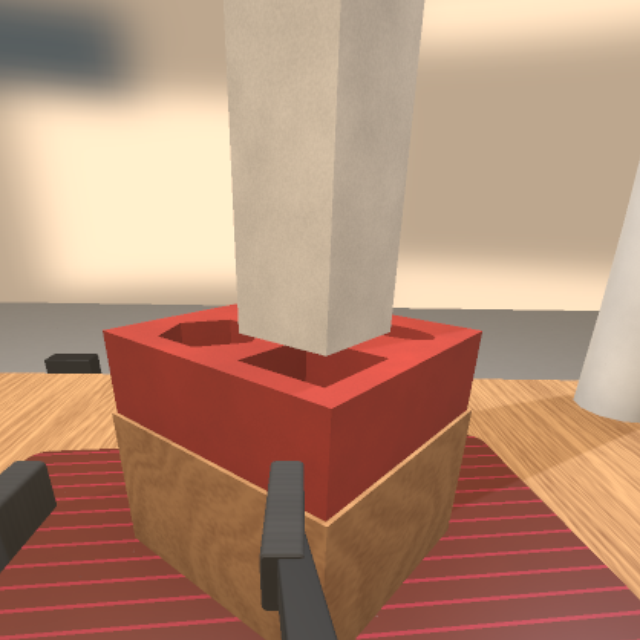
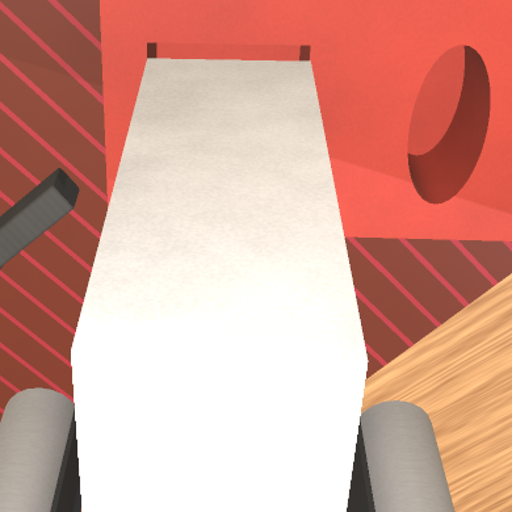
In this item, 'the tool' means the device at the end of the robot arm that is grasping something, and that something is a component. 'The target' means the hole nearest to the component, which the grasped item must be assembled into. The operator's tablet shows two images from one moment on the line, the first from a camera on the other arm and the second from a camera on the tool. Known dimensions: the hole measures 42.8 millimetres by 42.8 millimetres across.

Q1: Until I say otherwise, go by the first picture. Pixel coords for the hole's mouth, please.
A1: (314, 359)

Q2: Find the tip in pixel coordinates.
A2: (315, 332)

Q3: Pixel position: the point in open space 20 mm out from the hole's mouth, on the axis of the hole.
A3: (315, 308)

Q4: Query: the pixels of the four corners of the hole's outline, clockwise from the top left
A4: (236, 360), (306, 338), (389, 358), (324, 387)

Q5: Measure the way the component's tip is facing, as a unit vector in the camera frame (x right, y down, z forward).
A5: [-0.01, 0.90, 0.45]

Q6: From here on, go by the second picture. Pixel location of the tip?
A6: (225, 138)

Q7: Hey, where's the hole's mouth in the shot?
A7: (225, 123)

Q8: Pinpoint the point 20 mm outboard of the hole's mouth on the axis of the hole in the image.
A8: (224, 151)

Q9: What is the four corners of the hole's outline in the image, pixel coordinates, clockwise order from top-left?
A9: (146, 42), (310, 45), (297, 198), (148, 194)

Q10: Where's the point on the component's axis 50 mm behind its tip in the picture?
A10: (223, 221)

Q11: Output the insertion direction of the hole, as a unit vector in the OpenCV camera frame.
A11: [0.06, -0.58, 0.81]

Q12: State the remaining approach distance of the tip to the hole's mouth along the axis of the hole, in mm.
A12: 11 mm

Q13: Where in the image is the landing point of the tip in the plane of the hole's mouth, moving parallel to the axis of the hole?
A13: (226, 124)

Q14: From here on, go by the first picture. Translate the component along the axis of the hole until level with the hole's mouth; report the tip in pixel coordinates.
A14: (314, 359)

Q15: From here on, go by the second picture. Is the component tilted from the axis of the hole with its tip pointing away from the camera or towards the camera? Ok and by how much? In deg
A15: 0°

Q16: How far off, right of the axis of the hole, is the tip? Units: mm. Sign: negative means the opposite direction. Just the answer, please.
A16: 0

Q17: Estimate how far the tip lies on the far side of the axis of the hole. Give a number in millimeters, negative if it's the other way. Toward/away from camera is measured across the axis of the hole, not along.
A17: 0

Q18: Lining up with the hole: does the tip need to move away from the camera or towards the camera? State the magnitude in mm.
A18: 0 mm

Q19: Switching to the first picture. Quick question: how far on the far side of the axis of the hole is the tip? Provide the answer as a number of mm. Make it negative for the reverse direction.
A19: 0
